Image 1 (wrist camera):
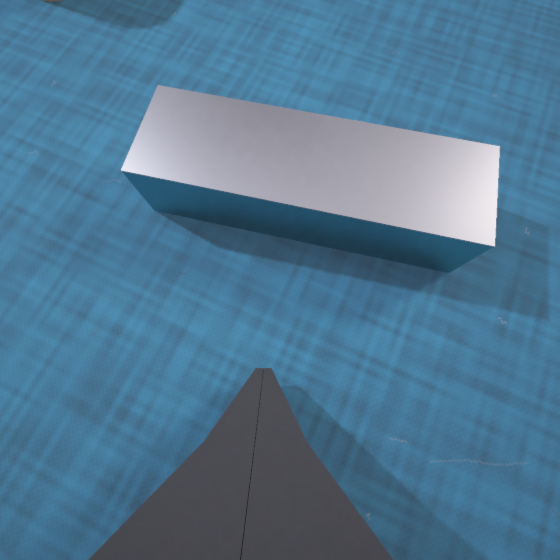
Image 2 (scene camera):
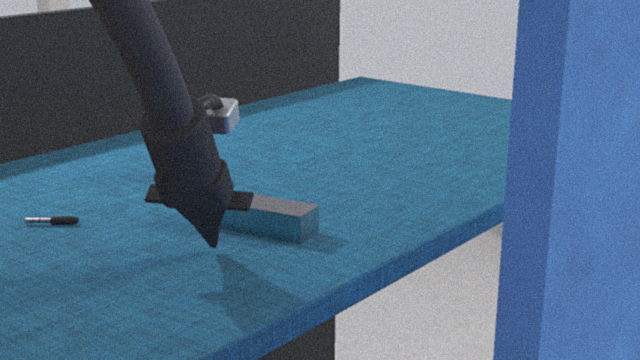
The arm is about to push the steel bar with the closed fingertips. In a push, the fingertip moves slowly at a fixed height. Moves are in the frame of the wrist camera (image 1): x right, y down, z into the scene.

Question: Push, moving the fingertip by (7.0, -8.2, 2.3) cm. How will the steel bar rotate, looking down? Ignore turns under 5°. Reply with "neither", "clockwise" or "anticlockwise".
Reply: anticlockwise

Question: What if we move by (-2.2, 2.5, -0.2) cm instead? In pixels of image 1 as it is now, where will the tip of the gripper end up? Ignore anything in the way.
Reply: (207, 442)

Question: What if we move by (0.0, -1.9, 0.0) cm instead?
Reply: (264, 327)

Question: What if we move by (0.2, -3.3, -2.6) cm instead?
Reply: (267, 296)

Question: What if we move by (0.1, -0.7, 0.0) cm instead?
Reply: (265, 357)

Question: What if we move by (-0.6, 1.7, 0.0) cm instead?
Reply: (248, 419)
